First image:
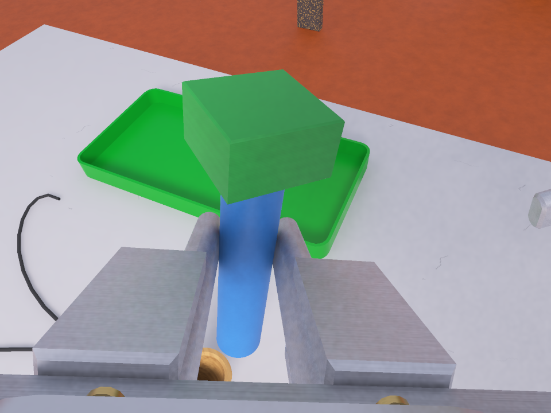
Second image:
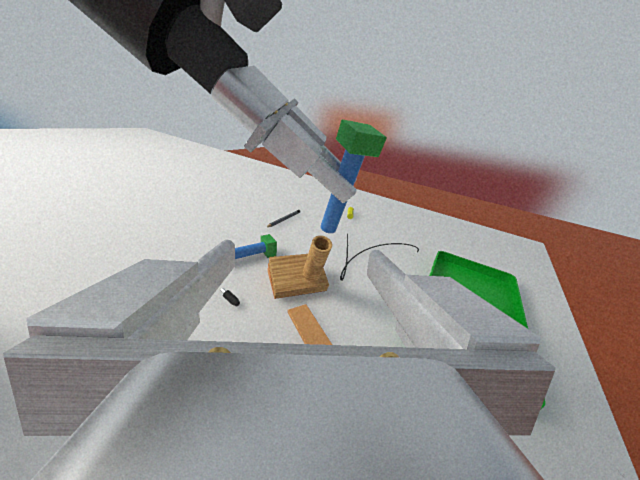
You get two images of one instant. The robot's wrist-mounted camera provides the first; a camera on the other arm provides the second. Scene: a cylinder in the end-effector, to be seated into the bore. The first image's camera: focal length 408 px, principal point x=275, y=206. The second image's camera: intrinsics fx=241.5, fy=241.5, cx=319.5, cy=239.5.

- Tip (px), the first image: x=238, y=337
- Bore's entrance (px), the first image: x=204, y=373
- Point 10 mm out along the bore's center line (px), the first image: x=208, y=363
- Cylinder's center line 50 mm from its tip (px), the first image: x=246, y=254
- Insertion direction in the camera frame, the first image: [-0.28, 0.71, 0.65]
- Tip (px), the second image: x=328, y=228
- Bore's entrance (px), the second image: x=322, y=243
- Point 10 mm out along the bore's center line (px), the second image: x=324, y=237
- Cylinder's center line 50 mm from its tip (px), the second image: x=342, y=187
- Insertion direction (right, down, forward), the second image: [-0.22, 0.63, 0.74]
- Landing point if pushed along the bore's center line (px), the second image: x=321, y=248
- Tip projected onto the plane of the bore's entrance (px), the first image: x=221, y=375

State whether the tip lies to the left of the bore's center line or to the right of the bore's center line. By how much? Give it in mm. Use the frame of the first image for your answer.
Right, 7.6 mm

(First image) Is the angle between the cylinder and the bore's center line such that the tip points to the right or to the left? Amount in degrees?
Right, 10 degrees

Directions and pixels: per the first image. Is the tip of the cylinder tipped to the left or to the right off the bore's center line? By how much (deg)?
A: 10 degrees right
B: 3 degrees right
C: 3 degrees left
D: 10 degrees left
A
